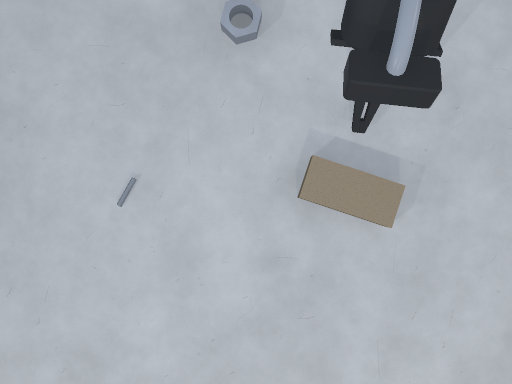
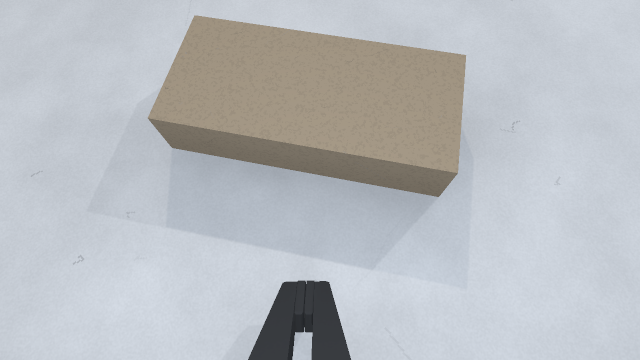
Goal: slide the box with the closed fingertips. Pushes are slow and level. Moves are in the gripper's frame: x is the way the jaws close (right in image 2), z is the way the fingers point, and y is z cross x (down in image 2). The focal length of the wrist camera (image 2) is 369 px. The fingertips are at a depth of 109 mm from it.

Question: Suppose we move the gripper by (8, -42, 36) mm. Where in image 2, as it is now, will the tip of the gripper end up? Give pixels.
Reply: (328, 127)

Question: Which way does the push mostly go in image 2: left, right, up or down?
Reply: up

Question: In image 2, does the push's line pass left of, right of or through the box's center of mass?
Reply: Right of it

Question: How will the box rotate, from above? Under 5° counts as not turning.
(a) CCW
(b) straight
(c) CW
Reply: a
